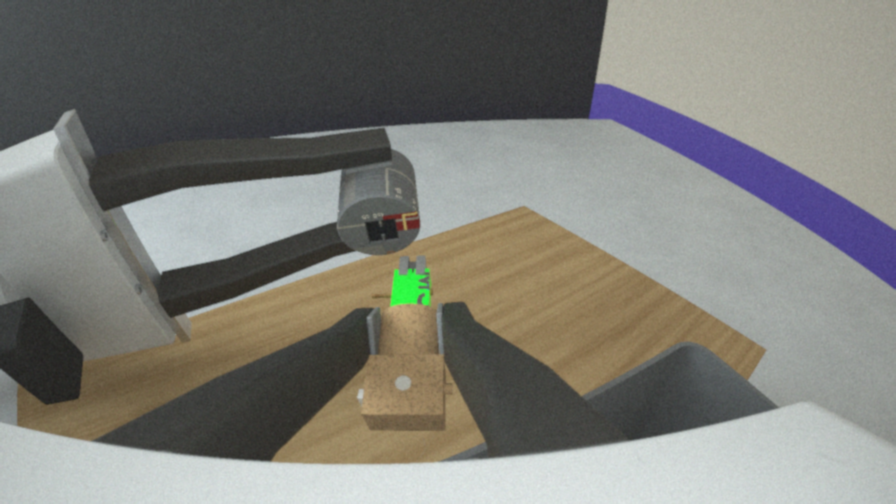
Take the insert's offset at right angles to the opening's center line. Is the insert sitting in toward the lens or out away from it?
out
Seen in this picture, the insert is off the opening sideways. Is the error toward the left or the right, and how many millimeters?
Toward the right, 11.6 mm
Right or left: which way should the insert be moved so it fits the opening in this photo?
left
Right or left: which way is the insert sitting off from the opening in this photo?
right
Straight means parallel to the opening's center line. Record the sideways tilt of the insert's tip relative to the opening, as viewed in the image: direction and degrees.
Right, 7.1°
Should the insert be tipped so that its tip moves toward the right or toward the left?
Its tip should move toward the left.
